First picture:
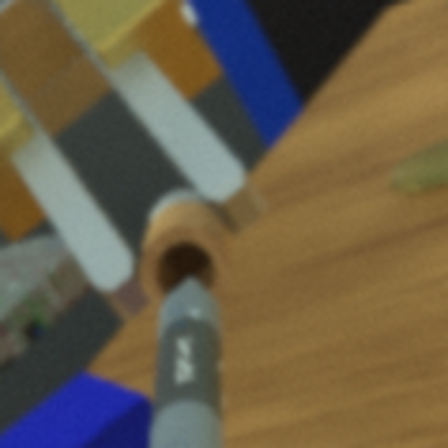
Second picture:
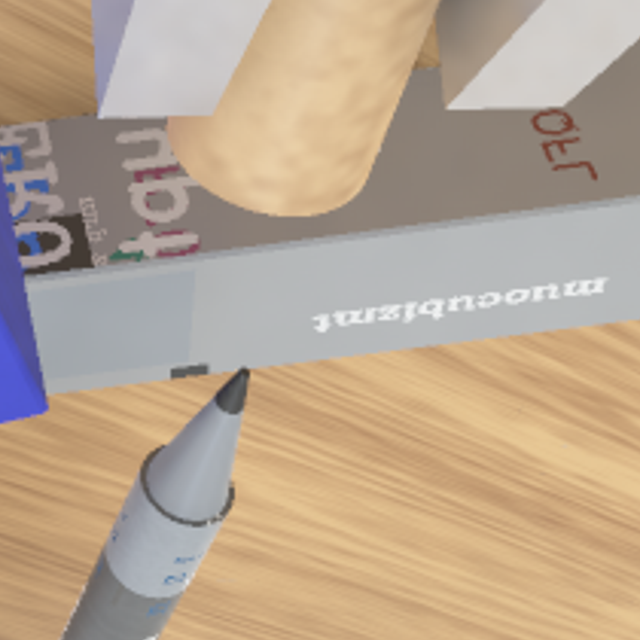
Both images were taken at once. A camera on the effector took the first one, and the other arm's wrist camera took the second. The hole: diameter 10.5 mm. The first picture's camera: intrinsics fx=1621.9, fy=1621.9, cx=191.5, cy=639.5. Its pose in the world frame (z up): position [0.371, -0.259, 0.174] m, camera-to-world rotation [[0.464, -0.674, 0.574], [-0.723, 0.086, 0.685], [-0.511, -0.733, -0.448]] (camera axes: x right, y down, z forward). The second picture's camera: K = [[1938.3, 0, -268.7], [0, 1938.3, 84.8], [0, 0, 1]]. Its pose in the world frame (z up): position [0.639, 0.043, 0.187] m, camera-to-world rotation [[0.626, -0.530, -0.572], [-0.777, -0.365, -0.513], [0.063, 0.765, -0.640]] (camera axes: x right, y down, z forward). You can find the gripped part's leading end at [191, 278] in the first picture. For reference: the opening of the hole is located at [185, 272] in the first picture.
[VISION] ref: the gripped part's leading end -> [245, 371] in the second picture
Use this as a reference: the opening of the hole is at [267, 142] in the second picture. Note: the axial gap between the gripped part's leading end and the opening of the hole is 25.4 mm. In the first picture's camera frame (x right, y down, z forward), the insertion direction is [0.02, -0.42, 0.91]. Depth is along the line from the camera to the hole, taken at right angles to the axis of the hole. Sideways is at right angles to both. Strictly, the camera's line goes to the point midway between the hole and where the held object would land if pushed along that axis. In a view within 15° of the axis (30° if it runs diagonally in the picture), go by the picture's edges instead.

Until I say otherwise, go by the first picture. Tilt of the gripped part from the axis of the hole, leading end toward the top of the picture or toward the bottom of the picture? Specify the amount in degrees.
up, 5 deg
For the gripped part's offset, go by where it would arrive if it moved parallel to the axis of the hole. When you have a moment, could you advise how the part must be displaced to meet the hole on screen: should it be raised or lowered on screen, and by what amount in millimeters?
Lowered, 5 mm
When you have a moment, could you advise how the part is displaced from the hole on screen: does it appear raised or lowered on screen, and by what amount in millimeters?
Raised, 5 mm
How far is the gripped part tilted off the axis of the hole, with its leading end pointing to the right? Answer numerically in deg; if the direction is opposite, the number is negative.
-1
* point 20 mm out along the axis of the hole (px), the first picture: [182, 298]
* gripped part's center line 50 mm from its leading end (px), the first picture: [188, 390]
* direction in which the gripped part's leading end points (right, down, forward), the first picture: [0.01, -0.49, 0.87]
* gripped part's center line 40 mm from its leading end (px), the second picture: [132, 590]
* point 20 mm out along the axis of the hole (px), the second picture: [209, 305]
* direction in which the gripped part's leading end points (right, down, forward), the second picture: [0.09, -0.67, -0.74]
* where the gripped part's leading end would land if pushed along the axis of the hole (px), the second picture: [323, 169]
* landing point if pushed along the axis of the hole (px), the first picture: [194, 246]
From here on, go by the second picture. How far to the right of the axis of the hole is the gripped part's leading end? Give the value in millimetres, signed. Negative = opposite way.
5
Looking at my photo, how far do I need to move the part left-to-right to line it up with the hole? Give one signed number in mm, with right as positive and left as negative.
-5 mm
